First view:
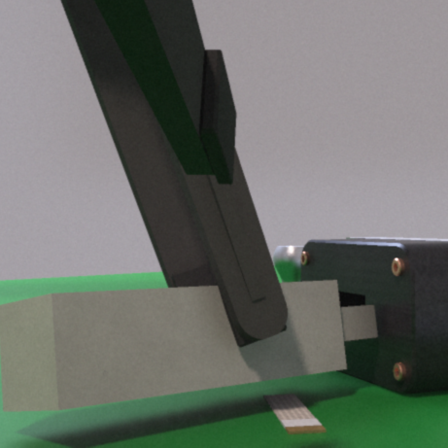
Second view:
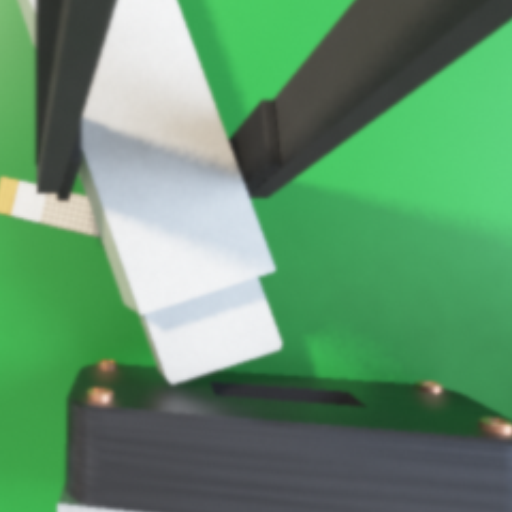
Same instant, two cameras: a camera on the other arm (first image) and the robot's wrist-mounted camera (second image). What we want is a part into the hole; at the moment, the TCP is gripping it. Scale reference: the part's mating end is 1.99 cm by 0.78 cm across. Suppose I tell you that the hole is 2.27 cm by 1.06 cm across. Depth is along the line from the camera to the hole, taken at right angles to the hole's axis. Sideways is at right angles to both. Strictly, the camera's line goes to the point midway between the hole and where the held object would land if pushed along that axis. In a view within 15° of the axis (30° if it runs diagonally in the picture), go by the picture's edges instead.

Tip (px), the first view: (348, 324)
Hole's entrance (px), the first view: (346, 312)
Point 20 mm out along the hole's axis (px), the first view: (274, 316)
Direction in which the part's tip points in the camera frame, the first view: [0.74, 0.03, 0.68]
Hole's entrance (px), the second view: (283, 393)
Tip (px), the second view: (220, 363)
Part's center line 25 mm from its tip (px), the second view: (171, 227)
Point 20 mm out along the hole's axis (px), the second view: (285, 274)
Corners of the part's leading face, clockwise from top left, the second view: (163, 376), (265, 343), (280, 349), (172, 384)
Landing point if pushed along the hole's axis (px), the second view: (219, 386)
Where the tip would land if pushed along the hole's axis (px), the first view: (363, 323)
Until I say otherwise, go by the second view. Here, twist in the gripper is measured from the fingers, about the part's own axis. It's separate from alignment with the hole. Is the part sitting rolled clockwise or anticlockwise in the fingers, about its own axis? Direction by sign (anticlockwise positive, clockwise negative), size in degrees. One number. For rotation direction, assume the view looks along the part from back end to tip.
-3
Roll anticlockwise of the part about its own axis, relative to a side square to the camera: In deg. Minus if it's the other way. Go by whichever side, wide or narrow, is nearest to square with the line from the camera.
+11
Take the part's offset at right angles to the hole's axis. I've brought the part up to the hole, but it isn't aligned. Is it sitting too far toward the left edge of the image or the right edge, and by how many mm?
The left edge, 10.1 mm
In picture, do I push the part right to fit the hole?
Yes
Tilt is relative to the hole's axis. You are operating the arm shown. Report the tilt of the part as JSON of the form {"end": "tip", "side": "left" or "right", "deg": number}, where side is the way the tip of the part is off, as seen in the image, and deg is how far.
{"end": "tip", "side": "right", "deg": 20}
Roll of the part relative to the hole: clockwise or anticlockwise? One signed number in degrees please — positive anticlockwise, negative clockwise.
+9
